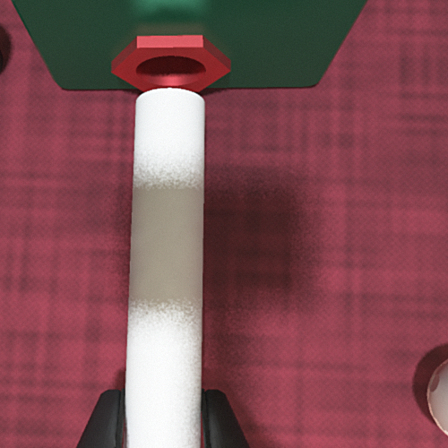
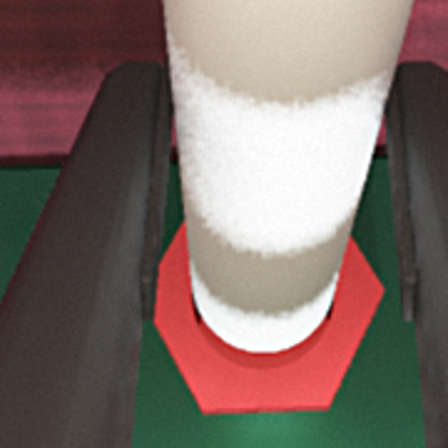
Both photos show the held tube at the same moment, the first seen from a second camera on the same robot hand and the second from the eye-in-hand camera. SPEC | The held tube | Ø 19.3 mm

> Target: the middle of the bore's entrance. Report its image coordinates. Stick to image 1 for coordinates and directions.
[170, 71]
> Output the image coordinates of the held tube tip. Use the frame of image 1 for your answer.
[170, 104]
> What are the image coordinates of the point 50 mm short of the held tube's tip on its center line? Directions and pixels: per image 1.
[165, 281]
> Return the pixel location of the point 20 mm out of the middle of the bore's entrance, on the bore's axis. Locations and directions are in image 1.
[170, 140]
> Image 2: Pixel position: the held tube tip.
[263, 273]
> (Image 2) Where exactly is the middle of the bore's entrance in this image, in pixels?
[262, 293]
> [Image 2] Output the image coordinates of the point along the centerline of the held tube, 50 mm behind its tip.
[271, 176]
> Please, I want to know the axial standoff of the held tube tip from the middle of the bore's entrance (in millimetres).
9.5 mm
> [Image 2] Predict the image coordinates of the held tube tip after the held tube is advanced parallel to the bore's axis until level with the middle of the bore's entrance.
[263, 292]
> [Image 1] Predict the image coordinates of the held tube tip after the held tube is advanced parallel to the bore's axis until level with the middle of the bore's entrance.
[170, 71]
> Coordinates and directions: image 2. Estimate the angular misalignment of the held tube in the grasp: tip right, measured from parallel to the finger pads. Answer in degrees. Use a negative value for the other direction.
-1
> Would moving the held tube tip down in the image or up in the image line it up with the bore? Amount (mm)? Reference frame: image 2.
Down, 0.1 mm
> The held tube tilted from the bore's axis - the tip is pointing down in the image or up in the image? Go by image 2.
Up
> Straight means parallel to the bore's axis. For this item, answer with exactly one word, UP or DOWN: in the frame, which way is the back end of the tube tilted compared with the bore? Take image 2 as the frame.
DOWN
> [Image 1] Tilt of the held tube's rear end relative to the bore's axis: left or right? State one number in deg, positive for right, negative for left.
-1
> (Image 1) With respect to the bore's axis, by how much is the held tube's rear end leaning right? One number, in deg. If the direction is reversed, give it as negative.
-1
